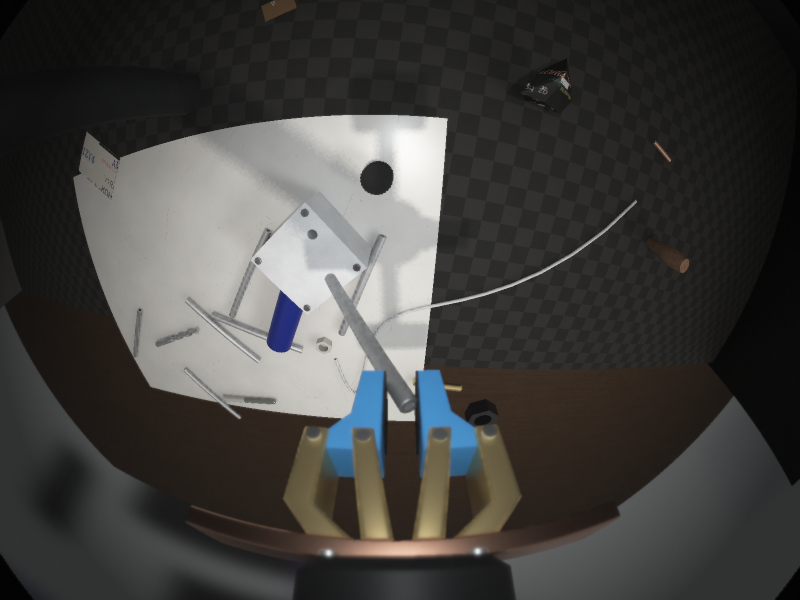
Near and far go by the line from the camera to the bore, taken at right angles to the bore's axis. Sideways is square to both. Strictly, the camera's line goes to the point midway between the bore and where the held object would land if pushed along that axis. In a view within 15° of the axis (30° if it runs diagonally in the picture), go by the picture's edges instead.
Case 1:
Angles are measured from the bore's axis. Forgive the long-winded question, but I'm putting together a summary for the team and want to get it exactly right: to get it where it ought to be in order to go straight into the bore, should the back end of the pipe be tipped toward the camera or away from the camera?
Away

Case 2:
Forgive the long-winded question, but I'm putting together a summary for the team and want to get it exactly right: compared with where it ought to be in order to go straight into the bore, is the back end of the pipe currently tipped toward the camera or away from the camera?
Toward

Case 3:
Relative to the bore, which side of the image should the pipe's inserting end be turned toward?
Right

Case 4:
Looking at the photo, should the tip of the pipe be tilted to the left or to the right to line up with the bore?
To the right.

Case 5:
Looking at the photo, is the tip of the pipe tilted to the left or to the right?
To the left.

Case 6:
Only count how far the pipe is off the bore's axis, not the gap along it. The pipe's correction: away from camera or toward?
Toward the camera.

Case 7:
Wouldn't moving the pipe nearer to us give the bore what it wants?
Yes

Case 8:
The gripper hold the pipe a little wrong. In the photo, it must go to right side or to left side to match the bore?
Left side
